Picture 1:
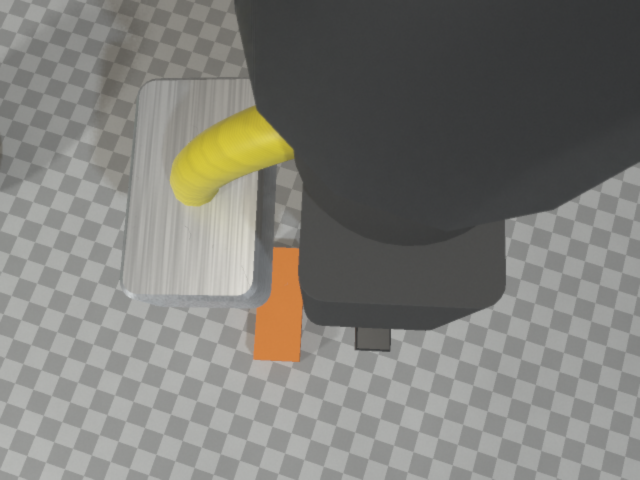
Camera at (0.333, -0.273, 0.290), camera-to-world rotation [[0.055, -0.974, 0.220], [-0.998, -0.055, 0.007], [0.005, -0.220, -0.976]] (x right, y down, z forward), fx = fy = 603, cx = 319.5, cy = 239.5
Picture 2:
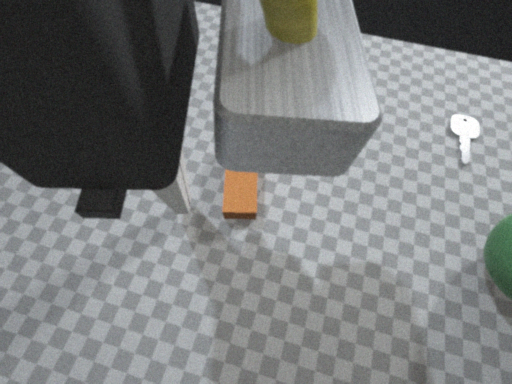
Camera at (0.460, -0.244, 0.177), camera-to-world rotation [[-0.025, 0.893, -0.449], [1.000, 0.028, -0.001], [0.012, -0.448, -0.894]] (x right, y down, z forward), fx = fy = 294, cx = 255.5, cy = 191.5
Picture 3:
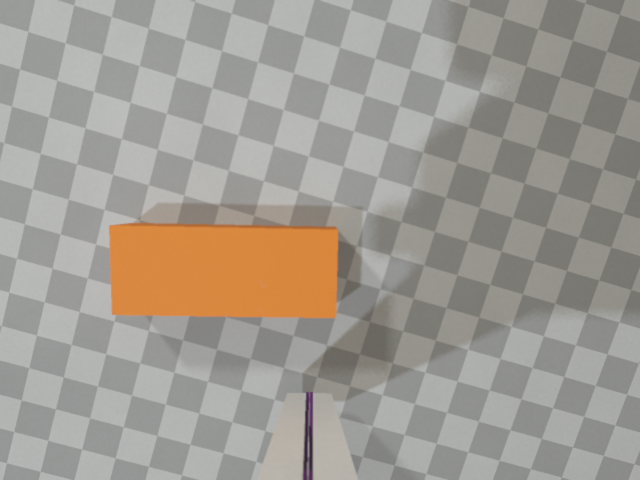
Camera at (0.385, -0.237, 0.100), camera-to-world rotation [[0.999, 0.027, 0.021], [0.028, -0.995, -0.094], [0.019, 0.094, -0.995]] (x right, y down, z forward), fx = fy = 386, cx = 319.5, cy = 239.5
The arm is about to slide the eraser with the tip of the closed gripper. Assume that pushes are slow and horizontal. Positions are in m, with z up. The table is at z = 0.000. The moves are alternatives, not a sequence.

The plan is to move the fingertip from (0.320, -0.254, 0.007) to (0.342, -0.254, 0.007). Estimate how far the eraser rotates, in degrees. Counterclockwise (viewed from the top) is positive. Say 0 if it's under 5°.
0

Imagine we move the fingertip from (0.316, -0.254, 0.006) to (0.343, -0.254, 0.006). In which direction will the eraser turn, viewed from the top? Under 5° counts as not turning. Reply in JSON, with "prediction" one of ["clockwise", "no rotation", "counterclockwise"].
{"prediction": "no rotation"}

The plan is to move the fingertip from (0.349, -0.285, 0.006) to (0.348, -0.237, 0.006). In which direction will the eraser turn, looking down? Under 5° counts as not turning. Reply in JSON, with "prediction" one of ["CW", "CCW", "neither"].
{"prediction": "CW"}

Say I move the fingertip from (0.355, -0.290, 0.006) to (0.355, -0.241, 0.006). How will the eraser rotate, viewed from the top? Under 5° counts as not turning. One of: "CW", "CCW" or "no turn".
CW

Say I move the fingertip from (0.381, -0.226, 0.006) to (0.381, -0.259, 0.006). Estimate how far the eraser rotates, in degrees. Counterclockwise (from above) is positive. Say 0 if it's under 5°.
-35

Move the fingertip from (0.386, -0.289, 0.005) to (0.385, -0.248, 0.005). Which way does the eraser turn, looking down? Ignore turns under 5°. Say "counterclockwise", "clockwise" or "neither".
counterclockwise

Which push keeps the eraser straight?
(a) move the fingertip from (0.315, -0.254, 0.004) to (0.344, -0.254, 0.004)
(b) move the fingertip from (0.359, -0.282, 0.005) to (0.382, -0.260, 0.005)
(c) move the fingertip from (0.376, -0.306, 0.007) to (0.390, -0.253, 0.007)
(a)

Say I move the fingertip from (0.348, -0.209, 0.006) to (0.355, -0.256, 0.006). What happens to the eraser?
It slides, and turns counterclockwise by about 25° (seen from above).

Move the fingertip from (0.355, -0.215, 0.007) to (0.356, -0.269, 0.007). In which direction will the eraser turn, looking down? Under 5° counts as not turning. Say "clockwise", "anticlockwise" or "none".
anticlockwise
